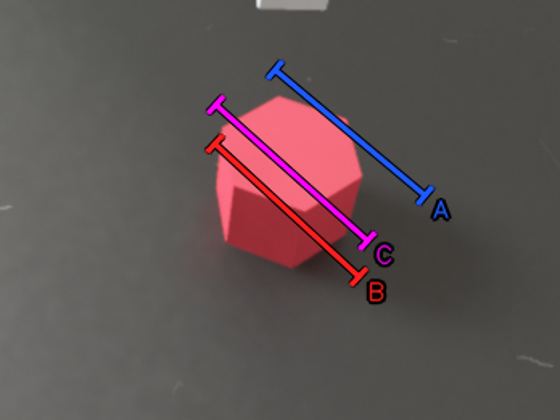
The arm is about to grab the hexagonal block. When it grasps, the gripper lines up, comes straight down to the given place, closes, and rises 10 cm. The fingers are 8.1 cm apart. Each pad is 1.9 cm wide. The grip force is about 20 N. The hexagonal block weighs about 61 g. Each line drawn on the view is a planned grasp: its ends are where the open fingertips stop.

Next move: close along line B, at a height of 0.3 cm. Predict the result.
It's held firmly, and lifts cleanly.
